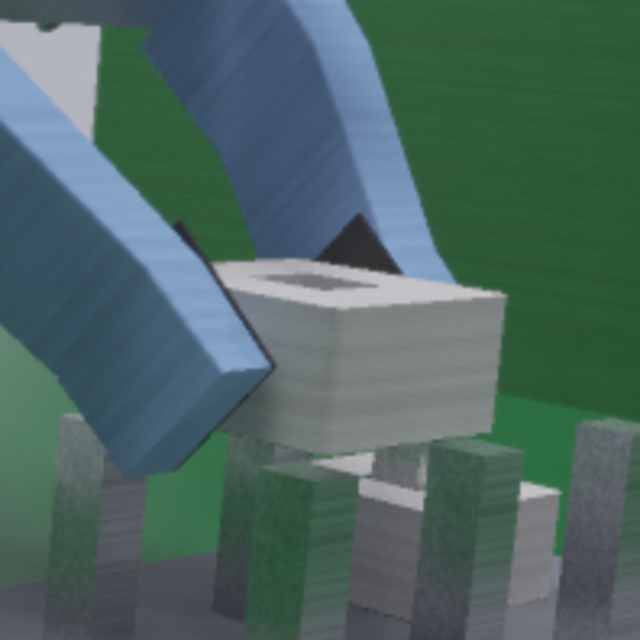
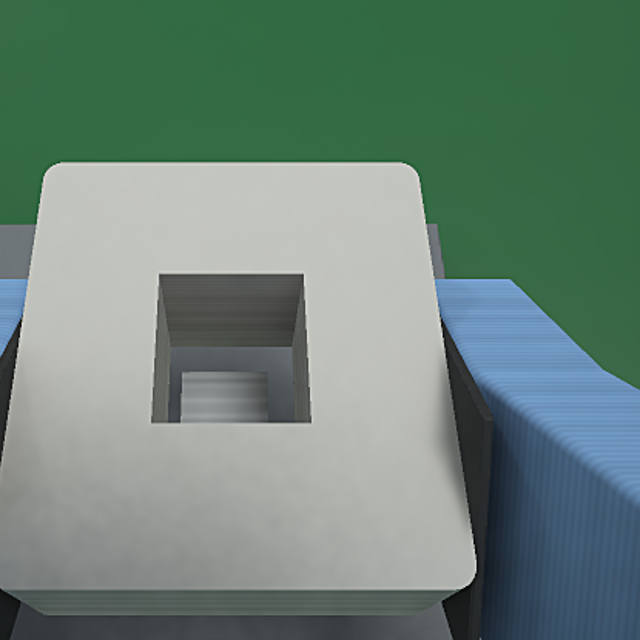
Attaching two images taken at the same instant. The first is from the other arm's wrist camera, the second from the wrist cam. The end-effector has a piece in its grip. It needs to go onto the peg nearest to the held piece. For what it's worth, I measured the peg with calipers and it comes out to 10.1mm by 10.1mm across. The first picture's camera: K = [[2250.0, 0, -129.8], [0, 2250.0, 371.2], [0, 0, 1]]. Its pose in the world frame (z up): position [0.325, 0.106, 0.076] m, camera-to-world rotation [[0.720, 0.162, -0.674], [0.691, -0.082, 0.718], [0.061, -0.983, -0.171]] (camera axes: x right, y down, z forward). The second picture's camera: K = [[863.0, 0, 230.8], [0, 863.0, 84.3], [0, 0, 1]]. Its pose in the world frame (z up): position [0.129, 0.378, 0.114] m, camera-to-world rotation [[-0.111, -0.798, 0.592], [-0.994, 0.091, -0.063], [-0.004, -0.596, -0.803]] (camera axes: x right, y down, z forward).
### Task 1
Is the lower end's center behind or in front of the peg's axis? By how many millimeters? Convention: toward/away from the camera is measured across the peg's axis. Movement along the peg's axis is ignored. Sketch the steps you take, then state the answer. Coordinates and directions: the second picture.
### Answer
The second picture: lower end at x=231, y=409, peg at x=224, y=415
The first picture: lower end at x=303, y=418, peg at x=309, y=471
Let g be the gap along the axis, d the offset away from the second picture's camera, and s the offset to the right in the second picture
s ≈ 0.8 mm
In the second picture it looks 0.6 mm out along the axis: 0.27 g + 0.96 d - 0.01 s = 0.6
In the first picture it looks 7.3 mm out along the axis: 0.98 g - 0.12 d - 0.16 s = 7.3
Solving: g = 7.4 mm, d = -1.4 mm
Answer: in front, 1.4 mm
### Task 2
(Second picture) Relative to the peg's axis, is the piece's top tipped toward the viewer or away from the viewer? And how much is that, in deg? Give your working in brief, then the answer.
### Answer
If it were straight, the piece would be seen about 16° from end-on
It's seen about 16° from end-on
Its top leans 16 - 16 = 0°
Answer: 0 degrees
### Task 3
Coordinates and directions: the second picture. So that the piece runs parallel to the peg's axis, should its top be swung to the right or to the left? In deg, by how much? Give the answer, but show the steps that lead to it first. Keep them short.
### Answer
Lower end at x=231, y=409
10 mm back along its center line: x=231, y=379
If it were straight, that would be at x=230, y=379
The difference has a component of 0.4 px to the right
At about 10.18 px/mm, that's 0.4 / 10.18 = 0.0 mm
Its top leans asin(0.0 / 10) = 0° that way
Answer: 0 degrees
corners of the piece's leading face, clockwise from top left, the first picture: x=111, y=404, x=285, y=385, x=496, y=433, x=323, y=458
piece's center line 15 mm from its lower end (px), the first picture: x=312, y=313
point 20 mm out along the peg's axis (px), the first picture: x=322, y=331
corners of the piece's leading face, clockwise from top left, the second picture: x=73, y=247, x=388, y=247, x=432, y=615, x=30, y=615
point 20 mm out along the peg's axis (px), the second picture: x=222, y=356
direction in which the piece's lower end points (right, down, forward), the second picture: [0.00, 0.60, 0.80]
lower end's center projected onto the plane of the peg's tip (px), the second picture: x=231, y=427
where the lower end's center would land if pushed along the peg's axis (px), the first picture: x=298, y=469
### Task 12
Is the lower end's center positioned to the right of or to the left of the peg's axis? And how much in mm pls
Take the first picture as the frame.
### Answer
left, 1.6 mm
